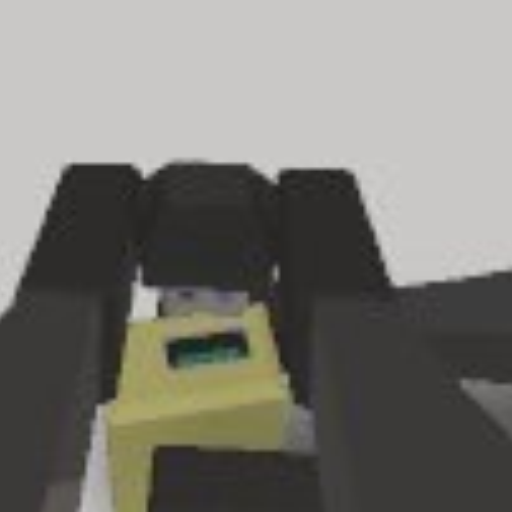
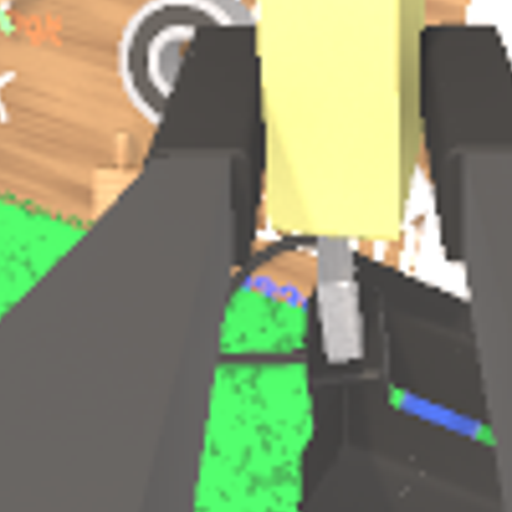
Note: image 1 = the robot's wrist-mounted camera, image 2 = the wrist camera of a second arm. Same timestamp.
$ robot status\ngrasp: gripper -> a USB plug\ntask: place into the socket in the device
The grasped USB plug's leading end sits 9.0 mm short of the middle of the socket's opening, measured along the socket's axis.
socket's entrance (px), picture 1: (207, 348)
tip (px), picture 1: (206, 302)
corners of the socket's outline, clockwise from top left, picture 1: (164, 340), (244, 328), (250, 356), (169, 369)
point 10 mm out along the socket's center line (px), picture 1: (208, 308)
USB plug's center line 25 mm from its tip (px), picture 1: (208, 203)
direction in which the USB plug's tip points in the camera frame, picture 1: [-0.01, 0.70, 0.71]
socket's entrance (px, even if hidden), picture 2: (344, 197)
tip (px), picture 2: (333, 254)
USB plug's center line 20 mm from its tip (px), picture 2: (350, 378)
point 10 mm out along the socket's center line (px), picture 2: (346, 262)
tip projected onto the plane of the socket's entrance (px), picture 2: (331, 196)
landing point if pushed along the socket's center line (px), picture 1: (205, 338)
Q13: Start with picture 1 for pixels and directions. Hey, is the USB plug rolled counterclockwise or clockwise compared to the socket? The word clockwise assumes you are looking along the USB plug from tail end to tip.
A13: clockwise
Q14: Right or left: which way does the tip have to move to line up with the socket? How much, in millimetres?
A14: right, 0.4 mm
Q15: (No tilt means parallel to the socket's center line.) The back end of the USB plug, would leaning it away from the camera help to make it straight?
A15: Yes
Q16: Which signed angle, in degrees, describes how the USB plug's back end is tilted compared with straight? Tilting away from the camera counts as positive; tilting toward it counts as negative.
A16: -5.6°
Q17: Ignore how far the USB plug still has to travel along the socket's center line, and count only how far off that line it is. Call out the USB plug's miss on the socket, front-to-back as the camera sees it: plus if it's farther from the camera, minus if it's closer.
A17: +1.8 mm
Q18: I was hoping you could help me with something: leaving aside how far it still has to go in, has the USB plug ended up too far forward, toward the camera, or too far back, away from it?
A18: back
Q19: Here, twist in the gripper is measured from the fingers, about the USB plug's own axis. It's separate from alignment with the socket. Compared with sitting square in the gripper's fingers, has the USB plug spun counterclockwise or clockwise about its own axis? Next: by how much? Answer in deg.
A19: 0.0 degrees
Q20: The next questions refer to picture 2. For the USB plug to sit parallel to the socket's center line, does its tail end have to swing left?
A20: yes
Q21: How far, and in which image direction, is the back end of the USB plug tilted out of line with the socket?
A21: 5.6° to the right
